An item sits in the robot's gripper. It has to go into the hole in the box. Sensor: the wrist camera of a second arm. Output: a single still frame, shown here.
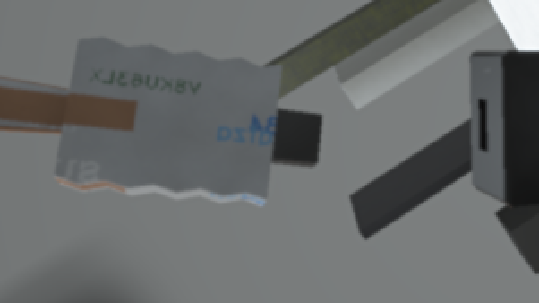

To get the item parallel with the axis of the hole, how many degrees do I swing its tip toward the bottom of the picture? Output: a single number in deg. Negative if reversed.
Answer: -9.9

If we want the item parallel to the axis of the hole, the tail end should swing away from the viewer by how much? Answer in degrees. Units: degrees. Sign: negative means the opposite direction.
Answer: 1.7

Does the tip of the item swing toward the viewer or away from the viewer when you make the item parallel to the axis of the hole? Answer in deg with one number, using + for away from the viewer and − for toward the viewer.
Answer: -1.7

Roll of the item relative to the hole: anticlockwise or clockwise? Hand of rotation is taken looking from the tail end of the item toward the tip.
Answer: Anticlockwise

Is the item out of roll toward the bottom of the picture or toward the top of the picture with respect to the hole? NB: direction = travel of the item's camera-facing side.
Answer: Up

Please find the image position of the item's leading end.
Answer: (318, 141)

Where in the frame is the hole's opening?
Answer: (483, 125)

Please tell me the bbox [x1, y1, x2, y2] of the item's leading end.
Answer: [314, 114, 323, 167]

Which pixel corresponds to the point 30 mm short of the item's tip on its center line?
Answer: (37, 108)

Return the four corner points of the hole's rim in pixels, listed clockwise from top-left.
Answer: (478, 98), (486, 99), (487, 152), (479, 149)

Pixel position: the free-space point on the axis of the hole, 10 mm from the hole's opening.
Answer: (410, 128)

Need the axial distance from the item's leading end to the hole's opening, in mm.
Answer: 21.8 mm

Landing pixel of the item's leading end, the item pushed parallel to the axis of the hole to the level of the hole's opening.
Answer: (485, 132)

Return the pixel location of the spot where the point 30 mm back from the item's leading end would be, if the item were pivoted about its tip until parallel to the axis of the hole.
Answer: (36, 155)
